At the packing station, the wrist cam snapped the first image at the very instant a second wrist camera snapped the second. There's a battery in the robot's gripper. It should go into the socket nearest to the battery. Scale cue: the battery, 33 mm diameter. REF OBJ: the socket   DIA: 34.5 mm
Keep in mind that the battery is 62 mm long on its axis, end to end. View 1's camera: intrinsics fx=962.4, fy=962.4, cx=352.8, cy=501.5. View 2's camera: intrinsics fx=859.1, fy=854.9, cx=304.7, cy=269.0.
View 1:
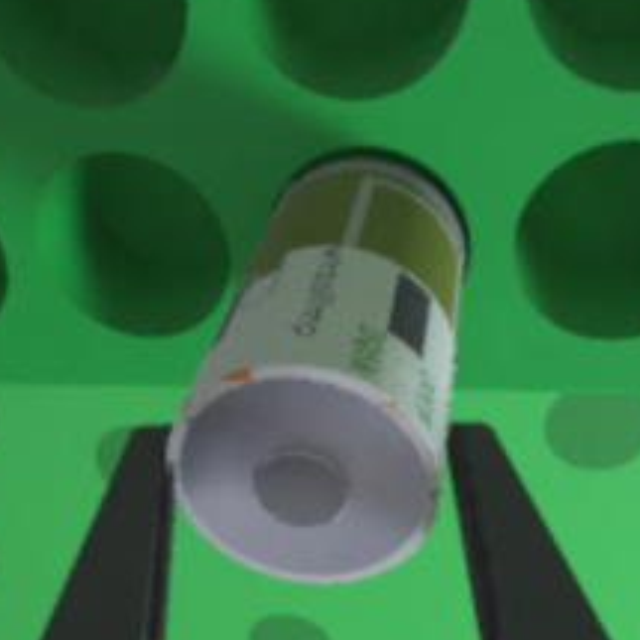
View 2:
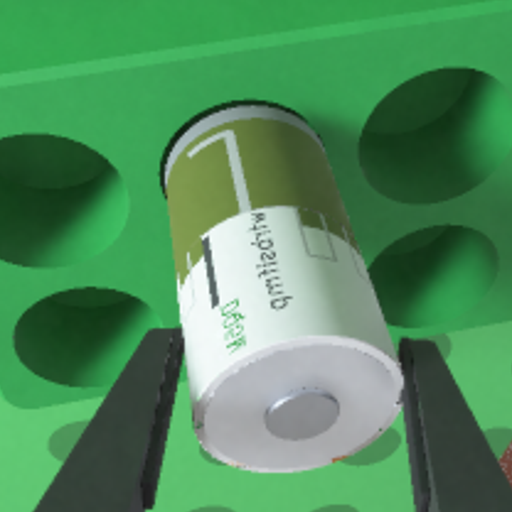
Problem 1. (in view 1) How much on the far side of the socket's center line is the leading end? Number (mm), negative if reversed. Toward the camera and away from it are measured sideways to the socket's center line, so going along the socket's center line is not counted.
0.7
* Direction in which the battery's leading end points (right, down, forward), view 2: [-0.18, -0.67, 0.72]
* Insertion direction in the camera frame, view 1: [0.13, -0.63, 0.76]
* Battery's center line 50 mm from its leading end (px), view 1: (316, 431)
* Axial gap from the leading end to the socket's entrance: 1.9 mm
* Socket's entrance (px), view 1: (367, 249)
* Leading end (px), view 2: (246, 174)
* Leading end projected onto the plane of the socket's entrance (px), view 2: (245, 169)
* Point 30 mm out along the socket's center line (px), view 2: (266, 270)
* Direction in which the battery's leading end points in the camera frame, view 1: [0.13, -0.64, 0.76]
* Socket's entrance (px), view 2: (244, 172)
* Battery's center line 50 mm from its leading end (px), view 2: (289, 357)
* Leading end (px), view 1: (364, 257)
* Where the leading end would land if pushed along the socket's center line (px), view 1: (365, 252)

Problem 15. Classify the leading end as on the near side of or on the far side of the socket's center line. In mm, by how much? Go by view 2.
Near side, 0.6 mm
